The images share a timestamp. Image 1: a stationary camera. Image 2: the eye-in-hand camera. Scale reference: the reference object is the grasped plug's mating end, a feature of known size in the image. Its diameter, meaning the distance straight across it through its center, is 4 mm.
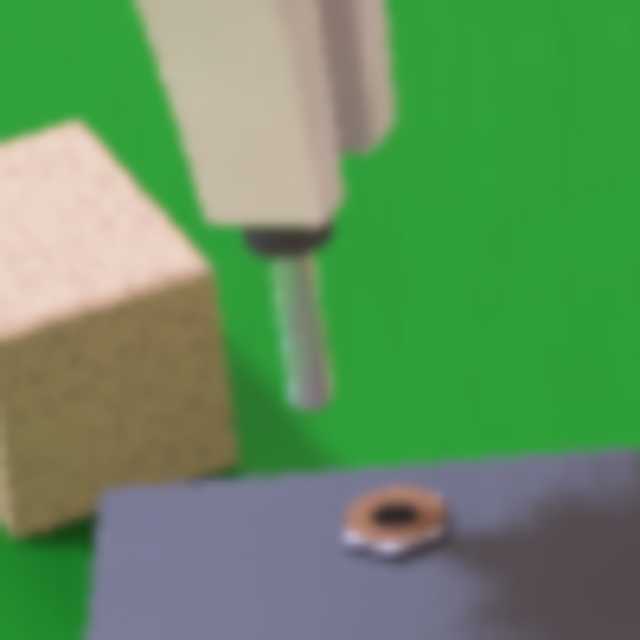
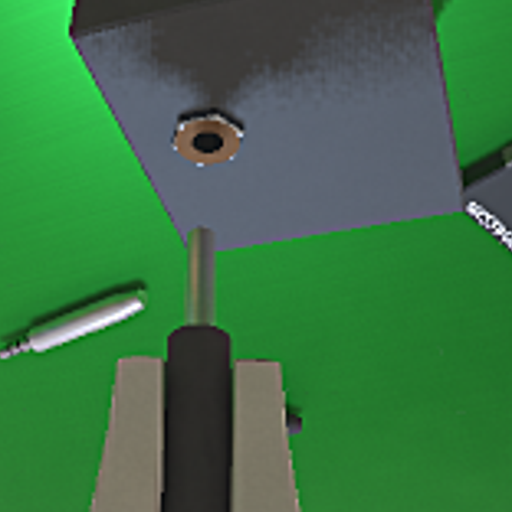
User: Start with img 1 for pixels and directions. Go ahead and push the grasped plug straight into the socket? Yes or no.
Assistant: No. Shift the grasped plug 0.0063 m right and 0.0033 m closer to the camera. Then push it straight in.
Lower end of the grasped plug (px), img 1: [313, 403]
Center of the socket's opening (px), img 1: [395, 515]
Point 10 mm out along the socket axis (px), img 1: [384, 423]
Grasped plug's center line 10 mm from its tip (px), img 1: [299, 310]
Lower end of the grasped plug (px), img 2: [201, 232]
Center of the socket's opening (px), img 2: [207, 142]
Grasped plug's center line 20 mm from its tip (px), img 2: [199, 353]
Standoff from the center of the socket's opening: 0.0111 m
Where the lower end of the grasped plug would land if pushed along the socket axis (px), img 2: [203, 174]
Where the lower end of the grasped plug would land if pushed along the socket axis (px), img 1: [325, 504]
